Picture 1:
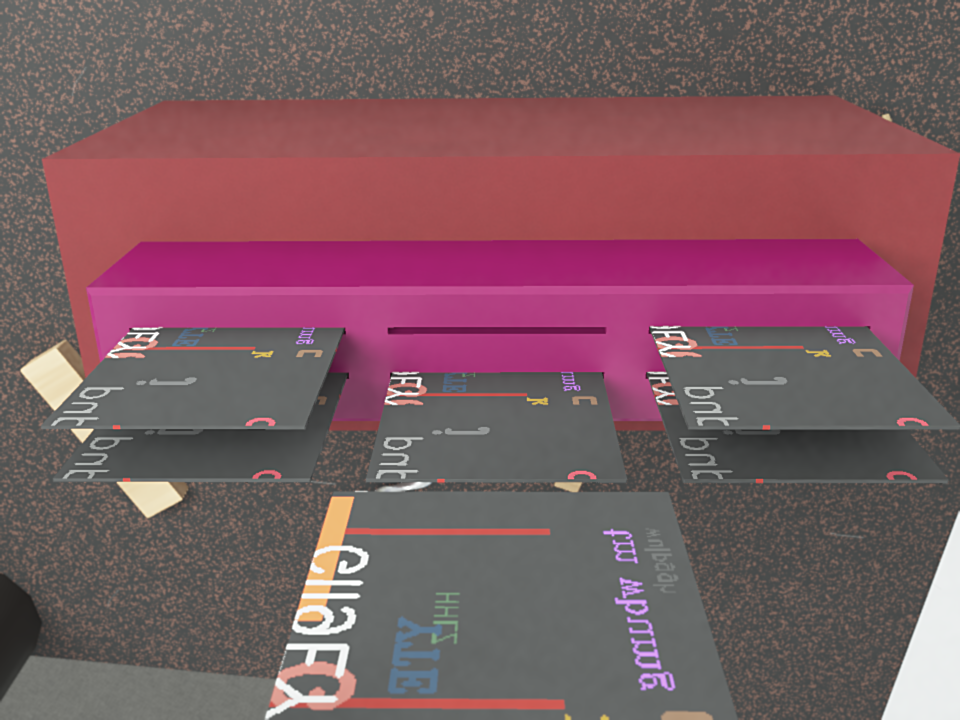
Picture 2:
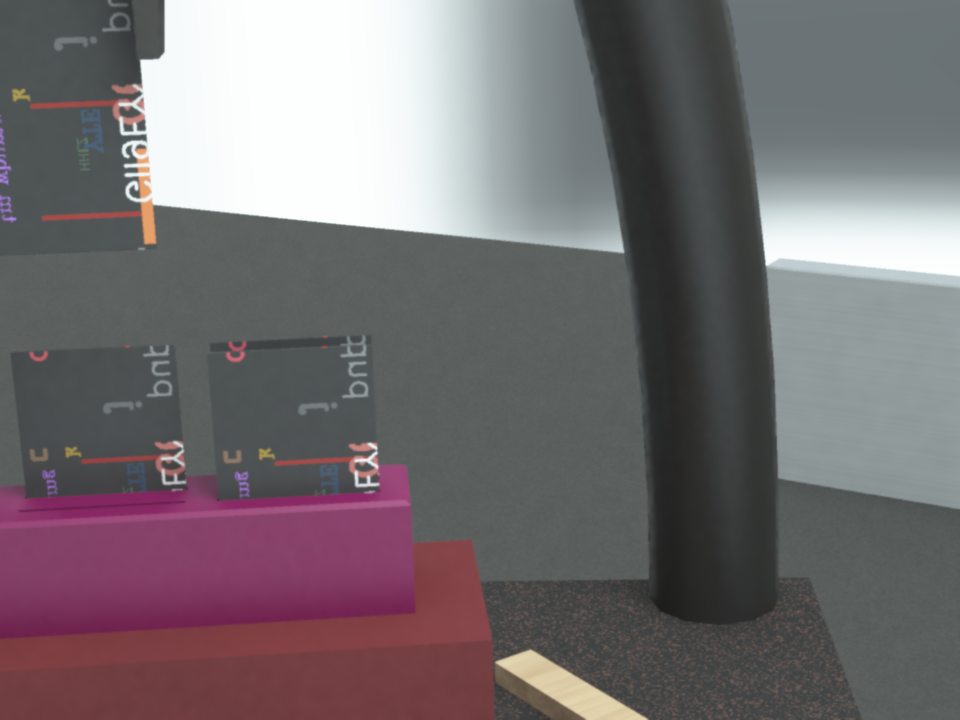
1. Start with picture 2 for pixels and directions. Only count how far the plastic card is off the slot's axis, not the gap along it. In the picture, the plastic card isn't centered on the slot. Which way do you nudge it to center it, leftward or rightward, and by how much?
Rightward, 2.2 mm

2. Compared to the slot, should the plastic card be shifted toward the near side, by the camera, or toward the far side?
Toward the far side, 7.7 mm.
